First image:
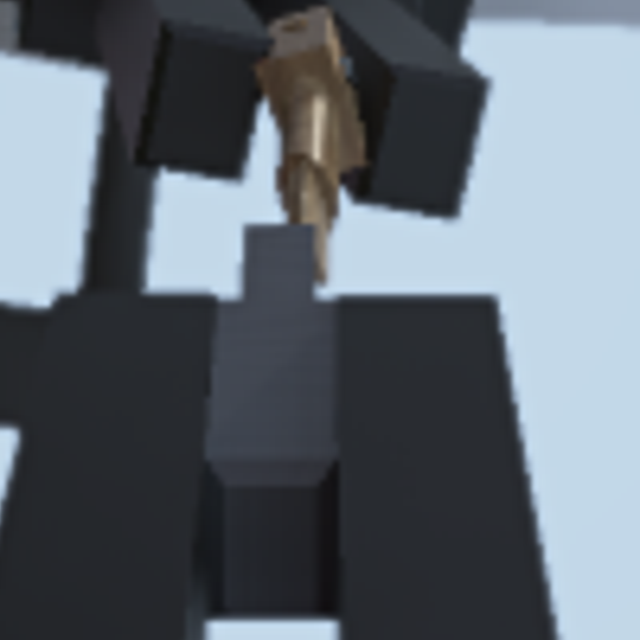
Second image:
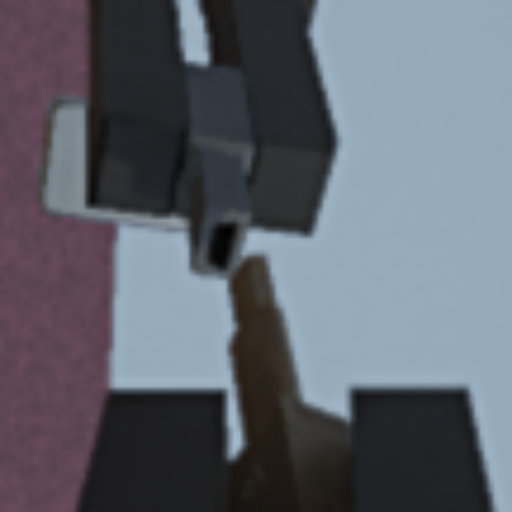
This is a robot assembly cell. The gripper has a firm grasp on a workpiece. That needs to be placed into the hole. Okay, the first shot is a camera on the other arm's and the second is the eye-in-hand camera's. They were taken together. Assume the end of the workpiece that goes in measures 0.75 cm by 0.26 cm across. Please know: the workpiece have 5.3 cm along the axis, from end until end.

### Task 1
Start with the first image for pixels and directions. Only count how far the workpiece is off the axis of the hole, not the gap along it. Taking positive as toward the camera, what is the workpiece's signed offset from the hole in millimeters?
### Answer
-2.1 mm
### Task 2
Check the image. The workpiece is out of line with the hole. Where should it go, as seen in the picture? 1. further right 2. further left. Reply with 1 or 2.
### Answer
2
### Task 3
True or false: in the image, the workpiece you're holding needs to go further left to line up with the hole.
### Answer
True
